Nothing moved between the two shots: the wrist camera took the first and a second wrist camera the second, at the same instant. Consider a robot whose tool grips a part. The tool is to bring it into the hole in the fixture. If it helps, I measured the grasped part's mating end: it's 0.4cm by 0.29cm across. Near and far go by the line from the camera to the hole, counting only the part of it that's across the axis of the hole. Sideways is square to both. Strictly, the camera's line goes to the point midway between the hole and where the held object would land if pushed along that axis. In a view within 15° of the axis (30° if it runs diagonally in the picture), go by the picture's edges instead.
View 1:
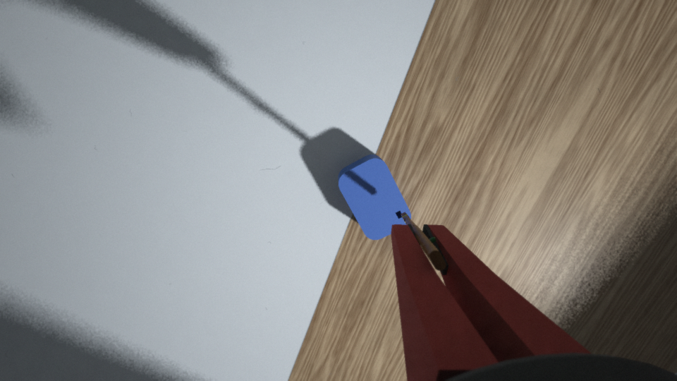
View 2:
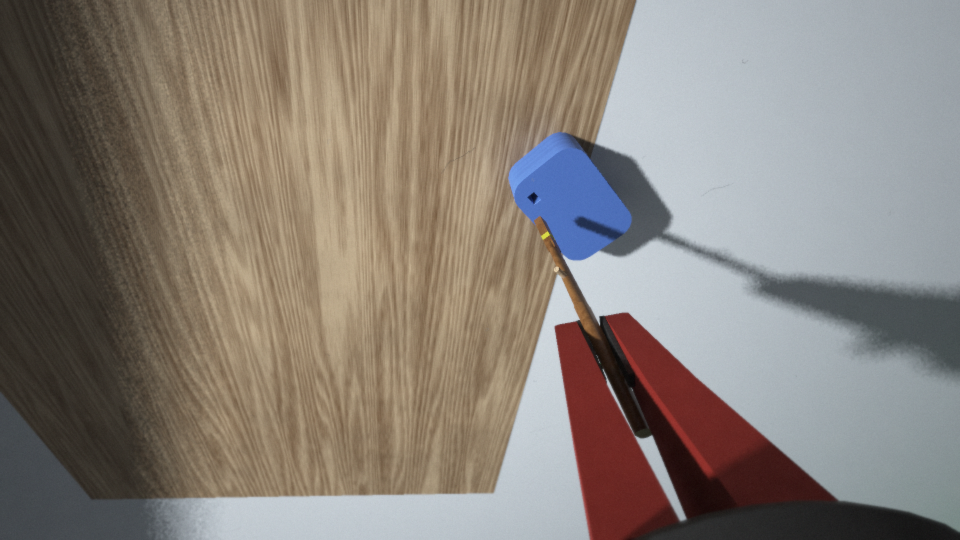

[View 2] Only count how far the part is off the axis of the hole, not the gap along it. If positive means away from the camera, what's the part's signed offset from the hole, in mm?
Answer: +3 mm
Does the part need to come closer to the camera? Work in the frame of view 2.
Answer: Yes.
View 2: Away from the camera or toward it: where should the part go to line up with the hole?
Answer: Toward it
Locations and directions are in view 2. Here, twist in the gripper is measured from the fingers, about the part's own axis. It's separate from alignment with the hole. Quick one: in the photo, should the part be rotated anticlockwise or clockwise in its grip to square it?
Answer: It should be rotated clockwise in its grip.
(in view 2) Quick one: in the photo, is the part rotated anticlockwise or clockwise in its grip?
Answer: It's rotated anticlockwise in its grip.
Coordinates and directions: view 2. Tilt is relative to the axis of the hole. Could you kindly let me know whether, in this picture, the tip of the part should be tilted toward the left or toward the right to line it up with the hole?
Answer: The tip should be tilted toward the right.
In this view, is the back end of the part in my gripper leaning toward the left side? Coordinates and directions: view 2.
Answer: No
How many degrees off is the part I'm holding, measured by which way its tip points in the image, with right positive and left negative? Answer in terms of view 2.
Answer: -4°
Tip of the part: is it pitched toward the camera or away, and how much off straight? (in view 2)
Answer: Toward, 11°
